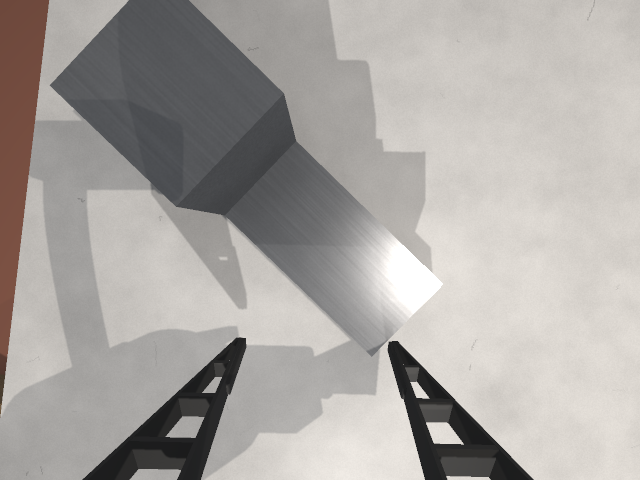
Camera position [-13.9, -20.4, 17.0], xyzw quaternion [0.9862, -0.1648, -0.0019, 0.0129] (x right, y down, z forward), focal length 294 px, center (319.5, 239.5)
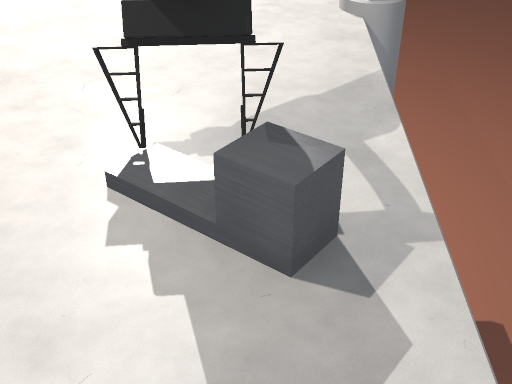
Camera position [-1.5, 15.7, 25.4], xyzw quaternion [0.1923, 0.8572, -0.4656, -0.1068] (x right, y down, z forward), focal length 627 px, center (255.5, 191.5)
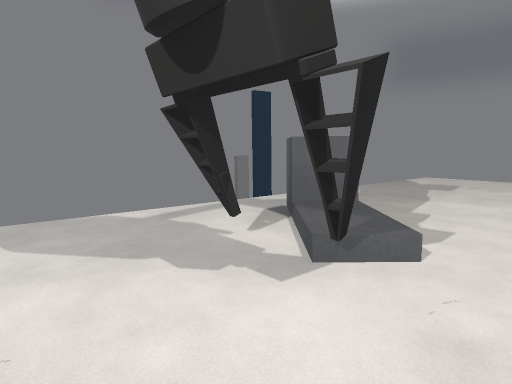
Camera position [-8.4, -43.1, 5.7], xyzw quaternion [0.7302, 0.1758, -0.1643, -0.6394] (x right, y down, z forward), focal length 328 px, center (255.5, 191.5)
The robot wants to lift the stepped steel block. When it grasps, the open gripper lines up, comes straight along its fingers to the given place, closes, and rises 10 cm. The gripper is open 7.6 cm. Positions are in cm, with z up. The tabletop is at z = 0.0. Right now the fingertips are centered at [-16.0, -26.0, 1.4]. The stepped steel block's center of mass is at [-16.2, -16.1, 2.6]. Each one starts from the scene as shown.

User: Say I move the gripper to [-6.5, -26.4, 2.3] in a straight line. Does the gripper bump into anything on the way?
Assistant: No

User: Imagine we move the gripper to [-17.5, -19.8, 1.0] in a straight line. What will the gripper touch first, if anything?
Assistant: The stepped steel block

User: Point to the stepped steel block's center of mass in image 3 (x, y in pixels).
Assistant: [323, 185]

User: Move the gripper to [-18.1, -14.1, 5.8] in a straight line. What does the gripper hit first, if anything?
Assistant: The stepped steel block
